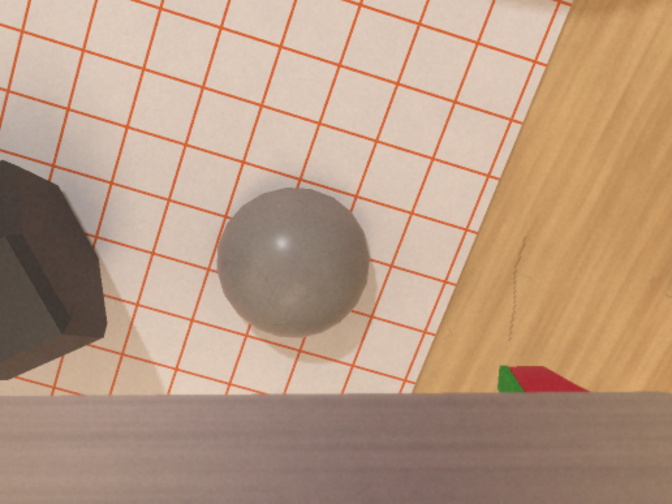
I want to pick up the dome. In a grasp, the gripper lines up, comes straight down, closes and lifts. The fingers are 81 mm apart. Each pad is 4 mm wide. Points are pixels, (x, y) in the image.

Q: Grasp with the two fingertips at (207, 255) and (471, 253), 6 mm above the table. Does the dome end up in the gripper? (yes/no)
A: yes
